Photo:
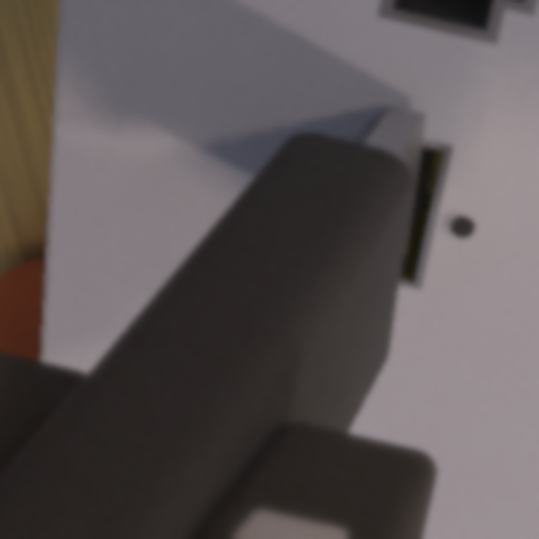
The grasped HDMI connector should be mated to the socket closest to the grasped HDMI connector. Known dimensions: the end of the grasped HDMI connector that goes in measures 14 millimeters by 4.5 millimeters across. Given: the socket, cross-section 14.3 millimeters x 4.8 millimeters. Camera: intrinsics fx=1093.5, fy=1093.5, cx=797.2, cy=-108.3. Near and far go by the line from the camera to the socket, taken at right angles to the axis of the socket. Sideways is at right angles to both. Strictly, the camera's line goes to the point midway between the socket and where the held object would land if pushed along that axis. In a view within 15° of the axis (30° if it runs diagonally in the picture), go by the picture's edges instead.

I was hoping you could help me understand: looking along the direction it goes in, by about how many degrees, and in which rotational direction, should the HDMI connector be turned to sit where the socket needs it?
3.1° clockwise

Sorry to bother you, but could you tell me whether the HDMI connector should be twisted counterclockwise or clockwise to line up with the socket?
Clockwise

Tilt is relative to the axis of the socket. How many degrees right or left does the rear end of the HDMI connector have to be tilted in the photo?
5.7° right.

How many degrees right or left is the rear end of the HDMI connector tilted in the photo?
5.7° left.

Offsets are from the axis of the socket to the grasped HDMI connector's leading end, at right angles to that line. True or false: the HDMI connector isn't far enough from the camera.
True

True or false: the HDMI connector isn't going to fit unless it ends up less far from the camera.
False

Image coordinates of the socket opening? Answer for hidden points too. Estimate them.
(400, 212)

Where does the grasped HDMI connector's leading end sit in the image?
(390, 176)

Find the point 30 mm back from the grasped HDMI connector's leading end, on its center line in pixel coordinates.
(169, 510)

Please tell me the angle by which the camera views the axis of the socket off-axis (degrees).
42.8 degrees

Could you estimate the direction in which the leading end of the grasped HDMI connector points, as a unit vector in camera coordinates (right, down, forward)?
[0.06, -0.37, 0.93]

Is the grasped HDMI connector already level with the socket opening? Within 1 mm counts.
Yes

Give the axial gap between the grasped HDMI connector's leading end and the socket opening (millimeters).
0 mm

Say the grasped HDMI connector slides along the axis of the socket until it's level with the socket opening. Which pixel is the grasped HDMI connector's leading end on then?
(391, 173)
